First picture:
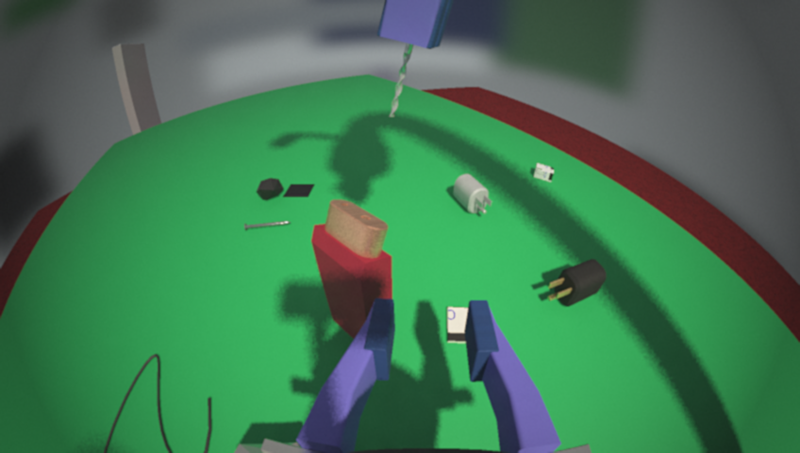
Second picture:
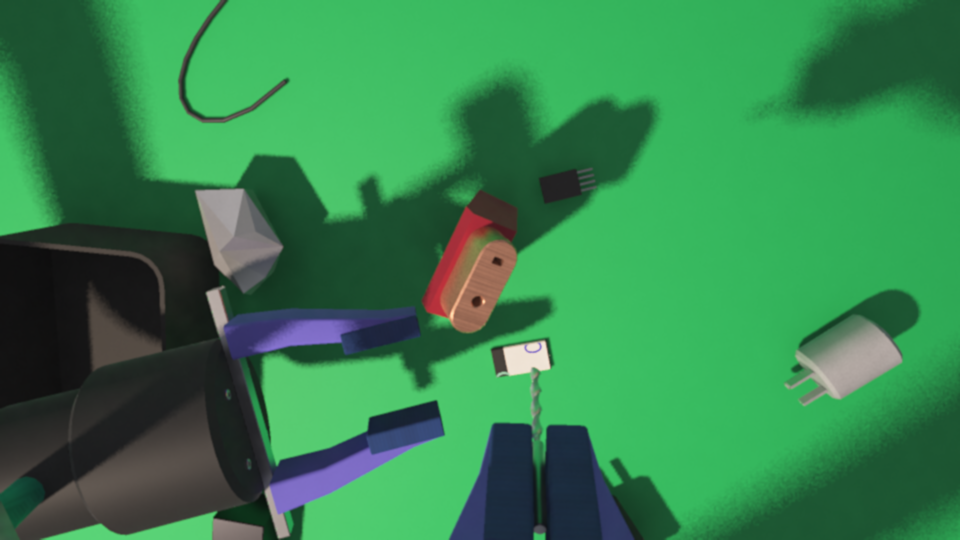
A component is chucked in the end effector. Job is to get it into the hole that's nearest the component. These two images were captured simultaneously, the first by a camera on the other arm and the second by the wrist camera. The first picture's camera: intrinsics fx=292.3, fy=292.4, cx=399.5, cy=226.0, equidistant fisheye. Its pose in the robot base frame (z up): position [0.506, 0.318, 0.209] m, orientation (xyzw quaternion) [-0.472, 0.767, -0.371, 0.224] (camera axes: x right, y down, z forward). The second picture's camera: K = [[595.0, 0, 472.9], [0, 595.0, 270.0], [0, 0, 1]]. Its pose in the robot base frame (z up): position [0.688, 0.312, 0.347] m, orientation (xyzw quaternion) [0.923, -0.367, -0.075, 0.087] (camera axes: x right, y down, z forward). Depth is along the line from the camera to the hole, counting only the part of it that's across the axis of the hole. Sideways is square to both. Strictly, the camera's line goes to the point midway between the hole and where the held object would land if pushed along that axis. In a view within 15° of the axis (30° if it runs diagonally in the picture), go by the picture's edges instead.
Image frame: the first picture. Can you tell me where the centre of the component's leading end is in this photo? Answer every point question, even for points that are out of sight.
(391, 116)
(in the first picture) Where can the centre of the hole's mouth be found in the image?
(365, 217)
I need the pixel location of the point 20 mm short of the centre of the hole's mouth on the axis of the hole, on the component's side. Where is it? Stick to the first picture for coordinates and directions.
(374, 183)
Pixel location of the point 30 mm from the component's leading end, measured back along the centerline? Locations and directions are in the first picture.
(405, 62)
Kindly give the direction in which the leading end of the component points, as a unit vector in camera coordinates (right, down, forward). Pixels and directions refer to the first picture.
[-0.23, 0.71, 0.66]
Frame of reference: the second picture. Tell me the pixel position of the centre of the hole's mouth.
(477, 301)
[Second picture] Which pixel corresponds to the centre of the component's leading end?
(535, 369)
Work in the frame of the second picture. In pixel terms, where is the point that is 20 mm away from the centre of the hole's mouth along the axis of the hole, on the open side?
(493, 323)
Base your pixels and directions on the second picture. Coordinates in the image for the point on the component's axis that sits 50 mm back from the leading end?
(538, 486)
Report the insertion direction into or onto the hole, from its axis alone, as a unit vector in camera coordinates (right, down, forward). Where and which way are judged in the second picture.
[-0.30, -0.37, 0.88]
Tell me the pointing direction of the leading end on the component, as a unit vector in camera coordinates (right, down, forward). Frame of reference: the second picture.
[0.08, -0.44, 0.90]
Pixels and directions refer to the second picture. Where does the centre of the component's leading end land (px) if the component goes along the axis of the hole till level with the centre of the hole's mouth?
(481, 297)
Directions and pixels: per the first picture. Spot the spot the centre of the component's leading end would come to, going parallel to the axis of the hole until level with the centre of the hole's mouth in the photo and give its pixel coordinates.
(364, 215)
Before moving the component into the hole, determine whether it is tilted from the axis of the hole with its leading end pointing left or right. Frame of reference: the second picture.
Right
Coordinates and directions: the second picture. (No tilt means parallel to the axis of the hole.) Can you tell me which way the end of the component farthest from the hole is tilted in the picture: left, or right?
Left
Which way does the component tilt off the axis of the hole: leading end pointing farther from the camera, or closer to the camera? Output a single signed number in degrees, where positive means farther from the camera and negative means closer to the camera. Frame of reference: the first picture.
22
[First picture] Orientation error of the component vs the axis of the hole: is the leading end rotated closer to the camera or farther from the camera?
Farther
